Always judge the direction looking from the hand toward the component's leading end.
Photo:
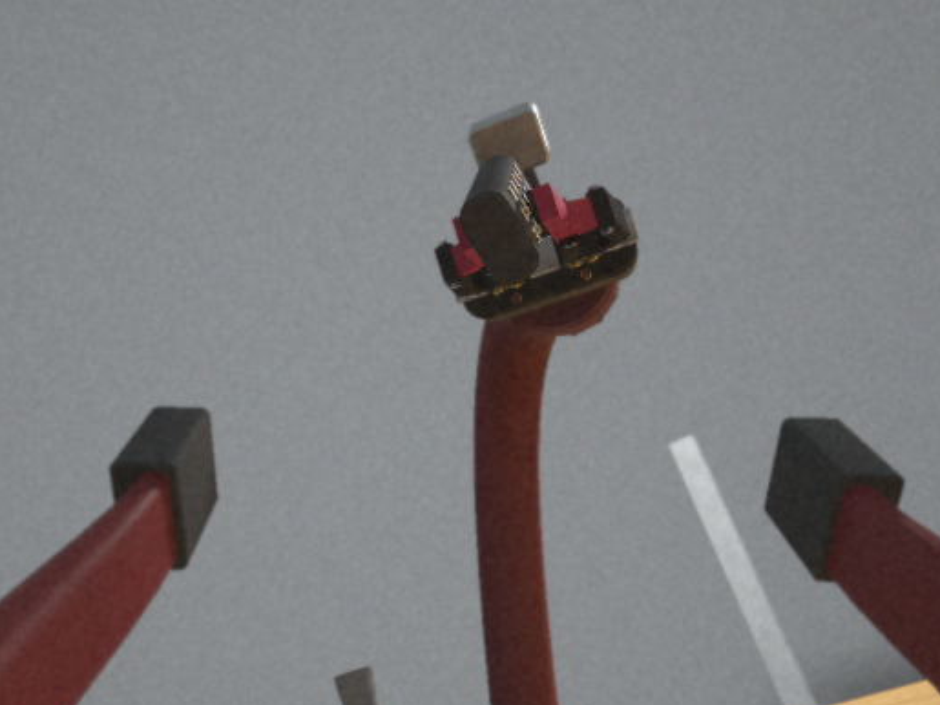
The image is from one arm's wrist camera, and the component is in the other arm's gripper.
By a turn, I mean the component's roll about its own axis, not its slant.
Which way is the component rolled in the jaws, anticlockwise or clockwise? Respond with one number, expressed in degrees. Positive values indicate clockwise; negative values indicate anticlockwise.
11
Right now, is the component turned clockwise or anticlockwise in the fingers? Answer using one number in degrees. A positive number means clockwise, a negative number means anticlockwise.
11
